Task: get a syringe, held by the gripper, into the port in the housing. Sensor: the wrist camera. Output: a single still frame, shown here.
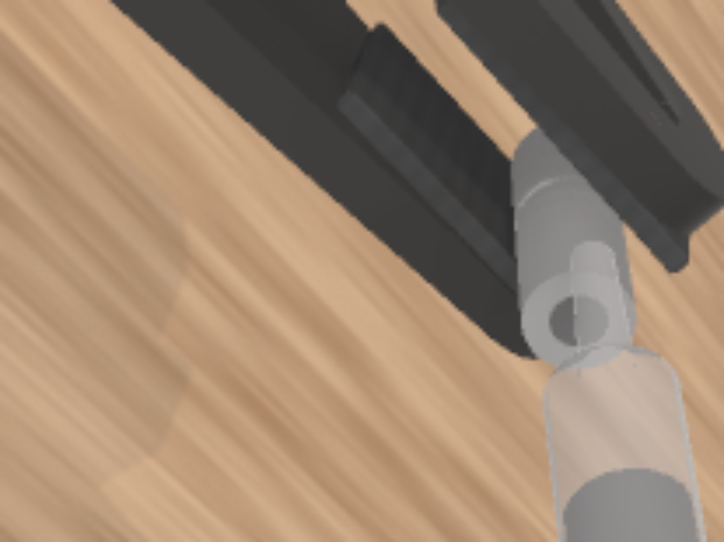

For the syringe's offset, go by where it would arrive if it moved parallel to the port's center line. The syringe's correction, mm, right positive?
-1.6 mm
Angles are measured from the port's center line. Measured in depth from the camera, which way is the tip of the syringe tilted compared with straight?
Toward the camera
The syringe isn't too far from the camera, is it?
No, it isn't.
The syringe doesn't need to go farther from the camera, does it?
Yes, it does.
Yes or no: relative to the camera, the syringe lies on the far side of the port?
No
